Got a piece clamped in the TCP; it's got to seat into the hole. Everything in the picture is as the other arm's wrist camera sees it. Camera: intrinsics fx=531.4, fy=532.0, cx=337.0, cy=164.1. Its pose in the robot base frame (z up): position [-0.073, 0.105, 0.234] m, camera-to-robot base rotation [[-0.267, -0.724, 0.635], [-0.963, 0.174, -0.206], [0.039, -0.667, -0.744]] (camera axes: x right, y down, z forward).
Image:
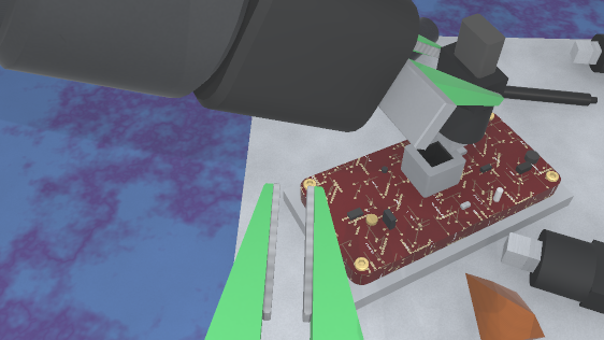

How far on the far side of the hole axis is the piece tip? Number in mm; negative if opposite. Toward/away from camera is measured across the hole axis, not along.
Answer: 10.8
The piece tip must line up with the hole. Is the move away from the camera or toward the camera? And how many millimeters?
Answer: Toward, 10.8 mm
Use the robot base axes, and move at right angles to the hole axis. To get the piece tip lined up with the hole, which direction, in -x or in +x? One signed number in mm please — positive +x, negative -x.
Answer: -5.2
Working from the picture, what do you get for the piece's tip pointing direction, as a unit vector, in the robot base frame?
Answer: [0.07, -0.05, -1.00]
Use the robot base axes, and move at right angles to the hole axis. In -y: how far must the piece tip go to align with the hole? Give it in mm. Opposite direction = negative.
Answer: -11.6
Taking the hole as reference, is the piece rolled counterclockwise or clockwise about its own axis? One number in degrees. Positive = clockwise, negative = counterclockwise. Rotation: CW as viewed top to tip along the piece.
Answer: 0.6
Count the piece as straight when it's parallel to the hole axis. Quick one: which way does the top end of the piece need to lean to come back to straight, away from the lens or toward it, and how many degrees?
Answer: Away from the lens, 5.1°
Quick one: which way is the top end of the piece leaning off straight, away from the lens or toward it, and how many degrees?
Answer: Toward the lens, 5.1°
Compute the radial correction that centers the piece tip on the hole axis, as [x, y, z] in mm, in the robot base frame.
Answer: [-5.2, 11.6, 0.0]
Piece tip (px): (452, 141)
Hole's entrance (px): (435, 153)
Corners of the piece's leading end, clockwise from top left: (437, 138), (454, 131), (466, 145), (449, 152)
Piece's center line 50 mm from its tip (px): (471, 70)
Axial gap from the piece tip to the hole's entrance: 1.1 mm
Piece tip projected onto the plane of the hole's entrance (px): (451, 143)
